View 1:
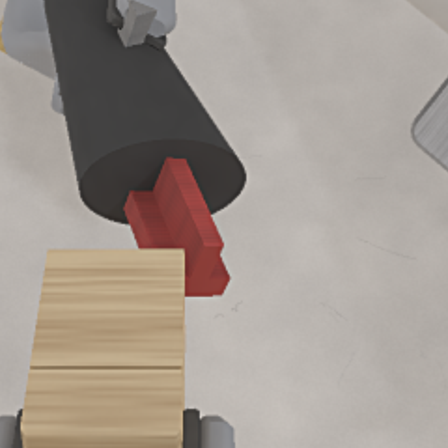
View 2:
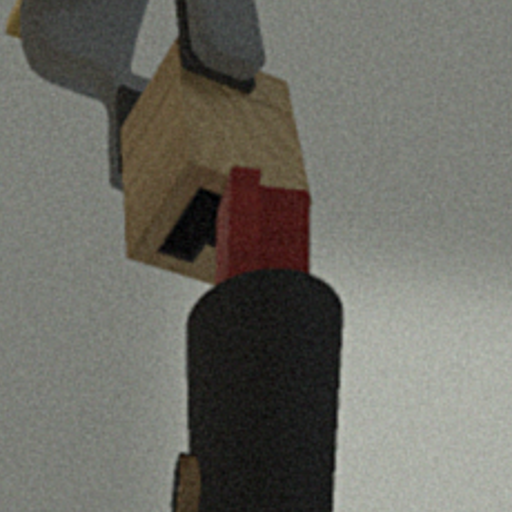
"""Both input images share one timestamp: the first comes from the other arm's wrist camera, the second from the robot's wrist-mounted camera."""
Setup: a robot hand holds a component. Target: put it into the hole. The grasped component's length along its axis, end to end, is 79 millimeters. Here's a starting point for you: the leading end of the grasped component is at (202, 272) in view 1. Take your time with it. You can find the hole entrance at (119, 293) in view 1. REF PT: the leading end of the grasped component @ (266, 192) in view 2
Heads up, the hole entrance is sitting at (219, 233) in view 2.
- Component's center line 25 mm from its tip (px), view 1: (149, 147)
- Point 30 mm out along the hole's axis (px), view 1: (131, 141)
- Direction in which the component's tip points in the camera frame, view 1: [0.31, 0.62, -0.72]
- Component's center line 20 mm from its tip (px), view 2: (263, 351)
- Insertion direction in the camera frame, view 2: [-0.16, -0.63, 0.76]
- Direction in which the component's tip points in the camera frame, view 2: [-0.02, -0.83, 0.55]
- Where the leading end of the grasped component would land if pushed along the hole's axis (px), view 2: (262, 172)
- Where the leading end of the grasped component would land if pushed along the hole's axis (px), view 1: (202, 292)
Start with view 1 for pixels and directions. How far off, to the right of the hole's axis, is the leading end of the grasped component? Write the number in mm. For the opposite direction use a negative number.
10.5
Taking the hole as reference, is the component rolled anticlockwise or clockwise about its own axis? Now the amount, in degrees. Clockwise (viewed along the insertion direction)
20° anticlockwise
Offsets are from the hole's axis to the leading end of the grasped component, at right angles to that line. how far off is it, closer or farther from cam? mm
closer, 0.6 mm
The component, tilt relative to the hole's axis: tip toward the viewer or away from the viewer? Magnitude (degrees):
1° away
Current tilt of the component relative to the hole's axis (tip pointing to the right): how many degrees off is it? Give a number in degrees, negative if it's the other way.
18
